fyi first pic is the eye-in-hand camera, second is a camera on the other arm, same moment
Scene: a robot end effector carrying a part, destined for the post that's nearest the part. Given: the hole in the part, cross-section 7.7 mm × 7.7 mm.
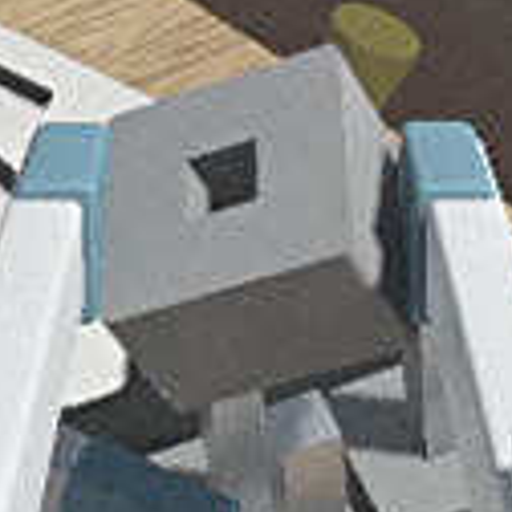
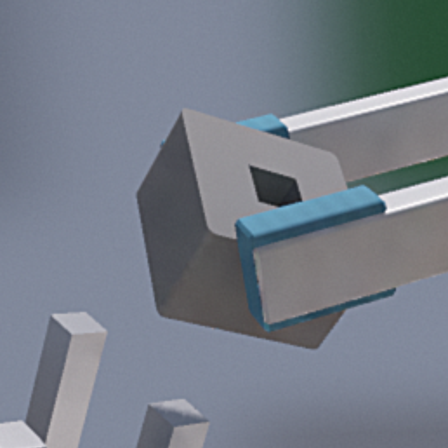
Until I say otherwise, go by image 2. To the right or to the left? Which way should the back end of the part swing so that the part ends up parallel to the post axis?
Left
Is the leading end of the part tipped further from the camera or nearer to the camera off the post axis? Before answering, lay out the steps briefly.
If it were straight, the part would be seen about 69° from end-on
It's seen about 54° from end-on
Its back end leans 69 - 54 = 15° nearer to the camera, so its leading end points further from the camera
Answer: Further
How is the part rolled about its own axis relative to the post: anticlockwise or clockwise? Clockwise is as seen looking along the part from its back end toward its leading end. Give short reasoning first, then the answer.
Across its leading end, its midline runs from (144, 251) to (301, 288)
Matched to the post, that would run from (154, 275) to (290, 266)
So it's rolled about 21° clockwise
Answer: Clockwise
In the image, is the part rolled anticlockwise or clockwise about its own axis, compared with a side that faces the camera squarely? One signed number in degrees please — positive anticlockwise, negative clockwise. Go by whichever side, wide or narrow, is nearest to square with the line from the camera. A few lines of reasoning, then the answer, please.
Across its leading end, its midline runs from (144, 251) to (301, 288)
Square to the camera, that would run from (150, 222) to (299, 318)
So it's rolled about 31° anticlockwise
Answer: +31
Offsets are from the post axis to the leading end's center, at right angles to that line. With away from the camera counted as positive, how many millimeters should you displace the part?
-0.8 mm
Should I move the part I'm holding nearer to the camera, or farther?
I should move it nearer.
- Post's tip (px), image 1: (300, 422)
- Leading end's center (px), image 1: (288, 274)
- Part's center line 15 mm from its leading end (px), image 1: (226, 187)
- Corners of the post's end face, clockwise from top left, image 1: (259, 409), (317, 388), (341, 434), (282, 456)
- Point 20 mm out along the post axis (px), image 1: (287, 294)
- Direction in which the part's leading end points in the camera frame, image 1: [0.41, 0.68, 0.61]
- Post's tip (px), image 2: (179, 412)
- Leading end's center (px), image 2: (225, 270)
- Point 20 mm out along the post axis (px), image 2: (213, 295)
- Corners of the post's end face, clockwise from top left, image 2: (148, 403), (184, 398), (209, 421), (174, 427)
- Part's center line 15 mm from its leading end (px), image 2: (273, 197)
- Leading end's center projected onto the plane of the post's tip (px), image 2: (184, 411)
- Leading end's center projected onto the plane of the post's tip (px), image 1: (304, 429)
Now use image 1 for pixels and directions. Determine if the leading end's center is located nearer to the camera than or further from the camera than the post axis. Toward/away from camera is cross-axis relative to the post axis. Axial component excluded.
Nearer
